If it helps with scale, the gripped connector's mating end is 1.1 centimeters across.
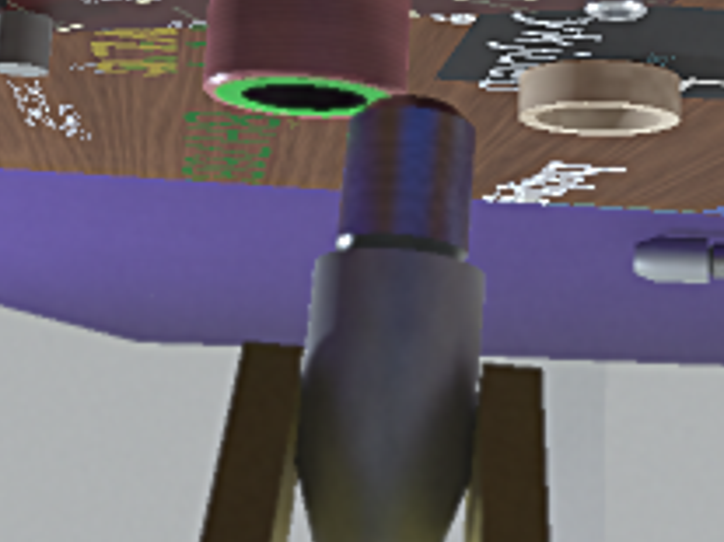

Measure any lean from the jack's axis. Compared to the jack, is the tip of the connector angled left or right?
Right.
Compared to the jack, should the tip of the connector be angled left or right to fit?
Left.
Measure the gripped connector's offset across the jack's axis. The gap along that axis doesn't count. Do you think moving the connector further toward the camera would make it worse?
Yes
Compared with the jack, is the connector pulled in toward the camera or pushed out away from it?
Pulled in
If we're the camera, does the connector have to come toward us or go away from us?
away from us
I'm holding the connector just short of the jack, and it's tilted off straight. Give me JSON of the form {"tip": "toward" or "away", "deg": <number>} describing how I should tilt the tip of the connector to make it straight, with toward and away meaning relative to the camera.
{"tip": "toward", "deg": 7}
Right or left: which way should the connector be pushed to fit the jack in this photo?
It should be pushed to the left.
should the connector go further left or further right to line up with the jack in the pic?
further left
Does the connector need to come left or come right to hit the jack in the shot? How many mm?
Left, 10 mm
